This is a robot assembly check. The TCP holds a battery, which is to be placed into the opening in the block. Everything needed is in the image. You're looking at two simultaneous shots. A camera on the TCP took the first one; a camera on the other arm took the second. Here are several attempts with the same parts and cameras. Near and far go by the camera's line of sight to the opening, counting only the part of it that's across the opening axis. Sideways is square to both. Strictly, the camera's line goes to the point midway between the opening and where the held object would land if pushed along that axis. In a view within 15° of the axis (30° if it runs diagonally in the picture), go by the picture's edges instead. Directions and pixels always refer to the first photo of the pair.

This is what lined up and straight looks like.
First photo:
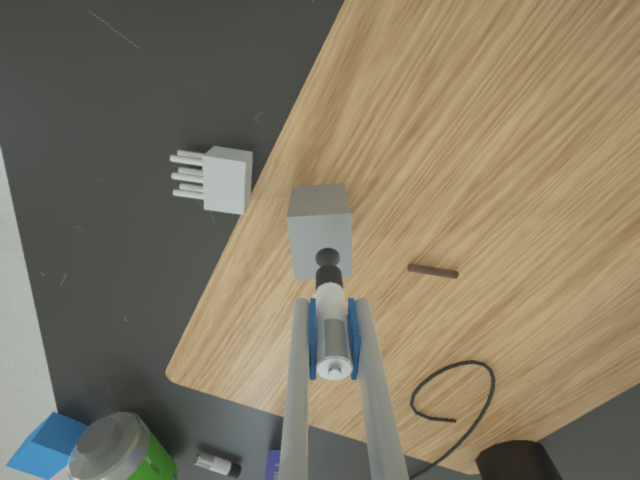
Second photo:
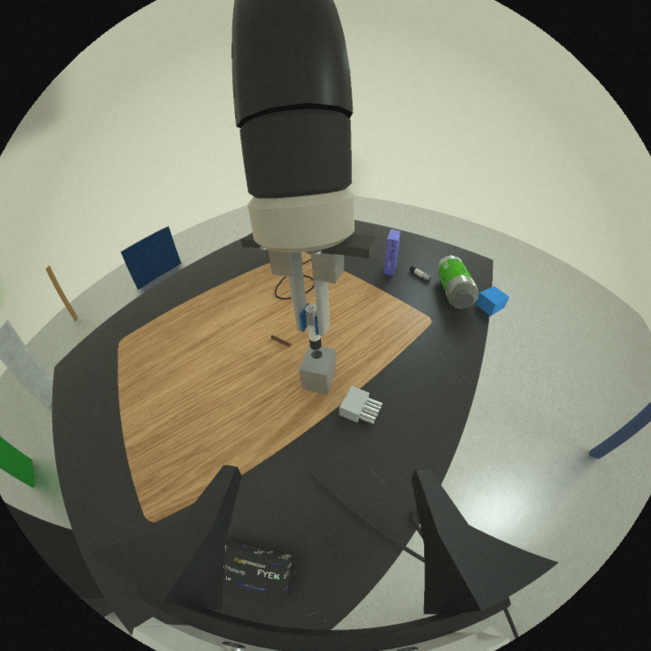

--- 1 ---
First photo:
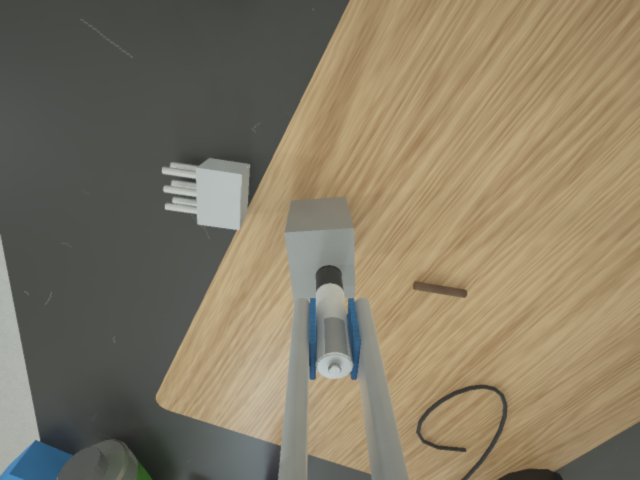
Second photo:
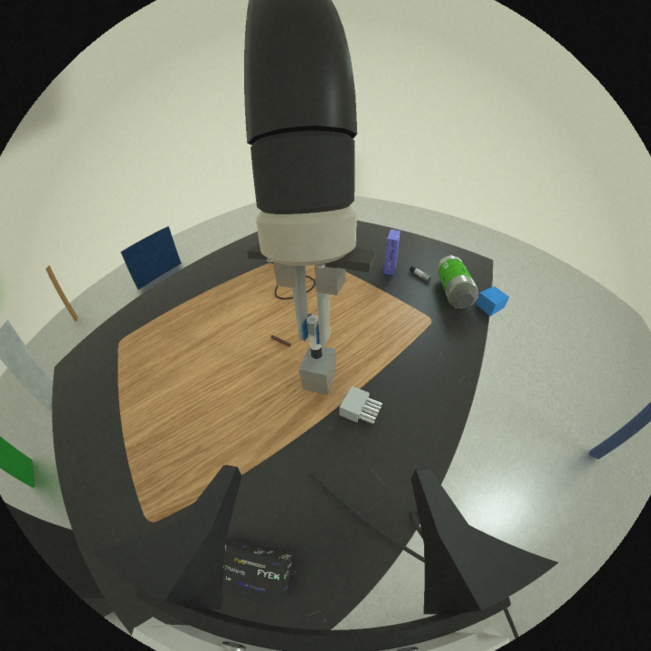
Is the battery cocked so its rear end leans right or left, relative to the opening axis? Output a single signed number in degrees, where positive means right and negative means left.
0
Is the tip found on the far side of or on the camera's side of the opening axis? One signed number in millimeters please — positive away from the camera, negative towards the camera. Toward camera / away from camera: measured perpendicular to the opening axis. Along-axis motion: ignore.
0.0
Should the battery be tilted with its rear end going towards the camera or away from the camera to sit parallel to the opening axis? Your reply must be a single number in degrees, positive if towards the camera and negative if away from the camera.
0
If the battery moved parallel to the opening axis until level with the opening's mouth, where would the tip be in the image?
[328, 276]

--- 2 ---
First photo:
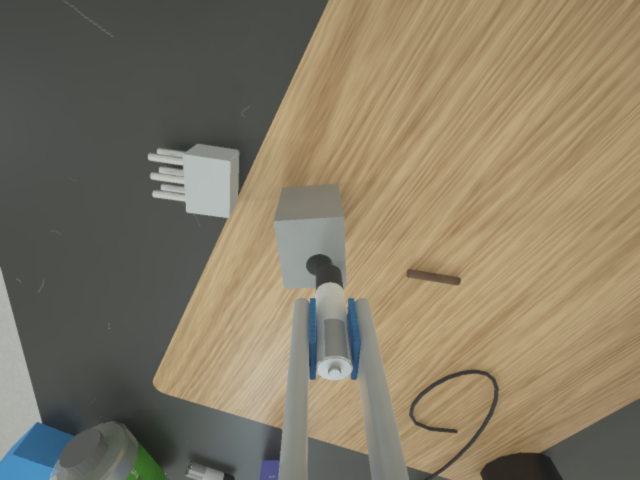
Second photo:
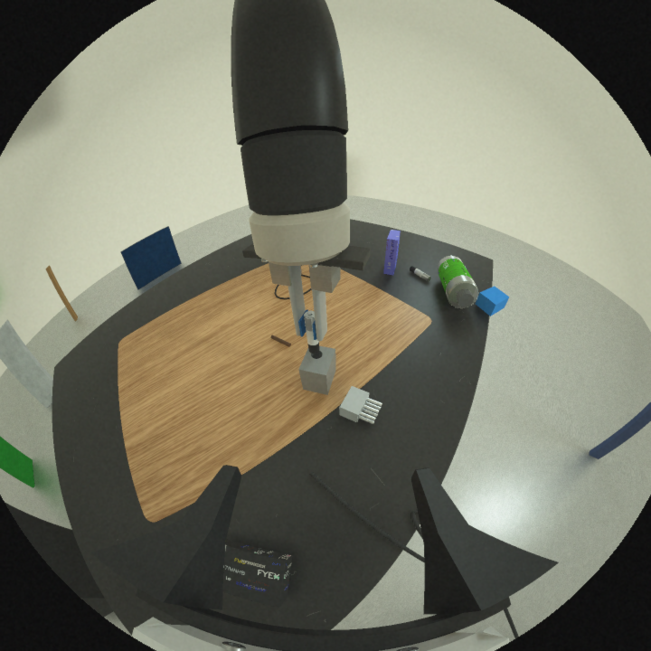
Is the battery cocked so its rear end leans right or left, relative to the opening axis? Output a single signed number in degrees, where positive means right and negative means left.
0
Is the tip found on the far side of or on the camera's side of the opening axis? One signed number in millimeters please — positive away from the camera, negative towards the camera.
3.5
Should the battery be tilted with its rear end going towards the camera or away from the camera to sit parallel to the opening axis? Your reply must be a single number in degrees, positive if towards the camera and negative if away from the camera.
0
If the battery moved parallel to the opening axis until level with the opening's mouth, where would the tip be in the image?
[328, 272]

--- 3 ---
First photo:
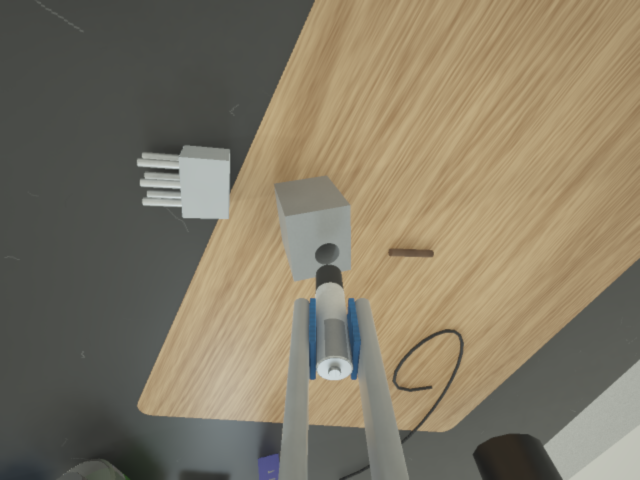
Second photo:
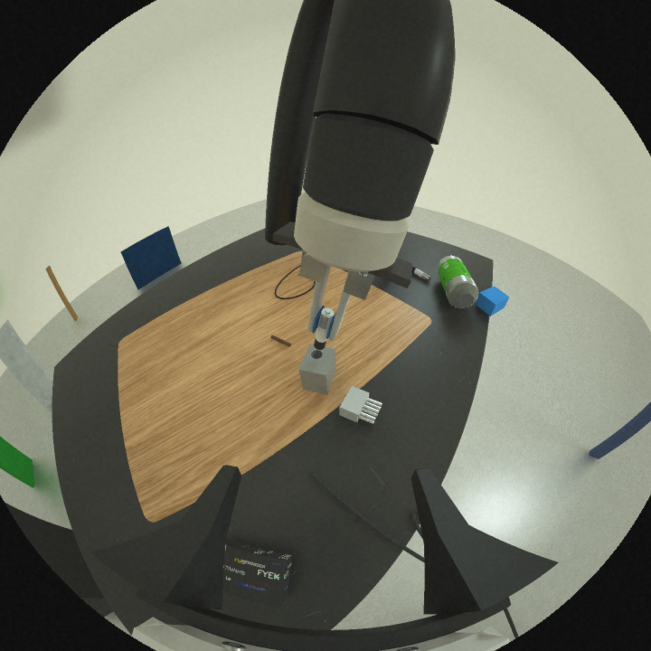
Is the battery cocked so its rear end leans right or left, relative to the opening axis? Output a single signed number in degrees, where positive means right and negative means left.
-12
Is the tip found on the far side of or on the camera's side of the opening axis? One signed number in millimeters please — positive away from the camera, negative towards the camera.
2.4
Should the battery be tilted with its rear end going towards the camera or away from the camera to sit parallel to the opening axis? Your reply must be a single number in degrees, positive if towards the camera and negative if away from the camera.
-6
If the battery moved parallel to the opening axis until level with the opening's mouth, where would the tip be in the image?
[322, 261]

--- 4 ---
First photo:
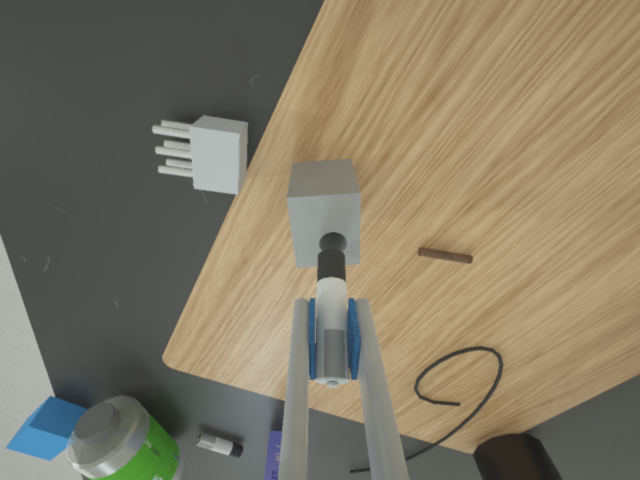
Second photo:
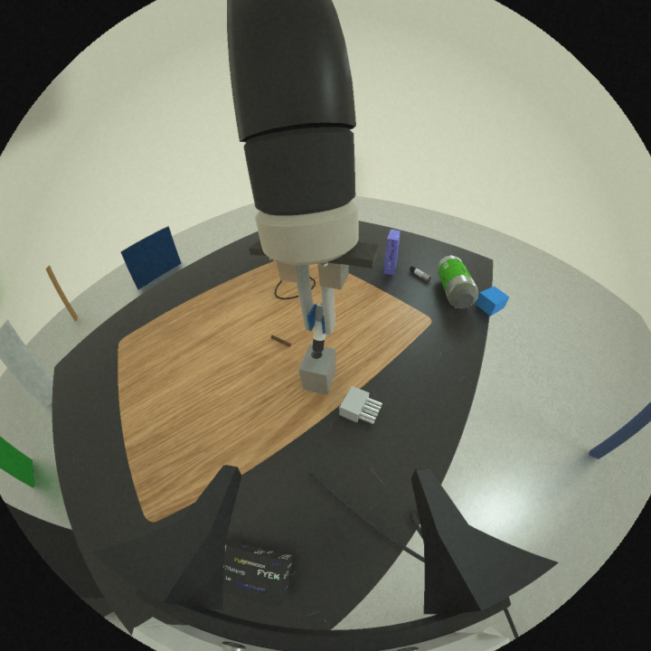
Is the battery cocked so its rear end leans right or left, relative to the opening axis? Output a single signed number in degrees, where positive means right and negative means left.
-3
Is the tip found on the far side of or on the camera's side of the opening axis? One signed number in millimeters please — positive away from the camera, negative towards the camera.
1.7
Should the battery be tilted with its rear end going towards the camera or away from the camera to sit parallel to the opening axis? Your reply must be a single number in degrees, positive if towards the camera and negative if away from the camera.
22
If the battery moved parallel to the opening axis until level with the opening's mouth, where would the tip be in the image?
[330, 247]

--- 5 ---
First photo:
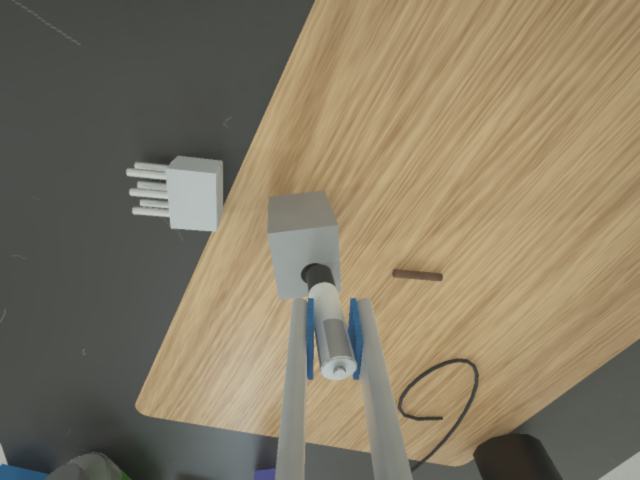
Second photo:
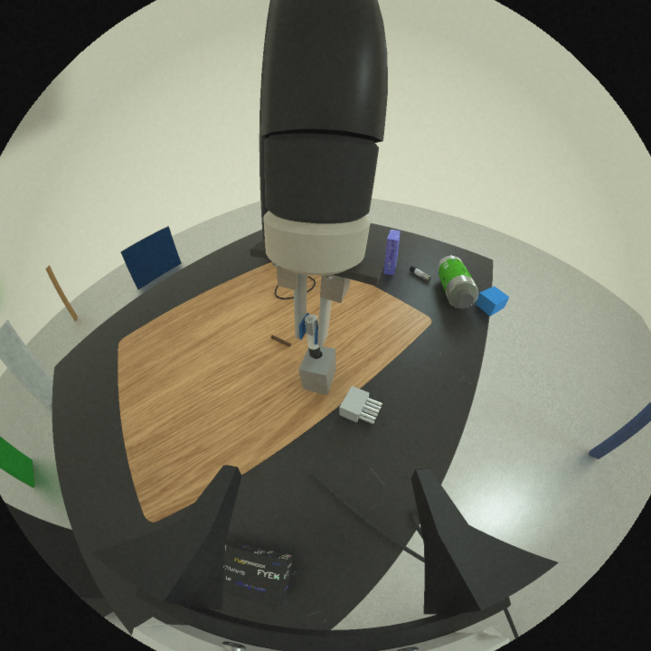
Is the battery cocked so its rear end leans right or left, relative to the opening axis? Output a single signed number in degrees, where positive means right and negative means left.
0
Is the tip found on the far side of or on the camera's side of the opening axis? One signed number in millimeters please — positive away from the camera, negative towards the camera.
0.4
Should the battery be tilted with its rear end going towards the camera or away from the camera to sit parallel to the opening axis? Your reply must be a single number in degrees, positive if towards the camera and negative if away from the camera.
0
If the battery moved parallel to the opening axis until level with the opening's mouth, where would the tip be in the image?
[318, 274]
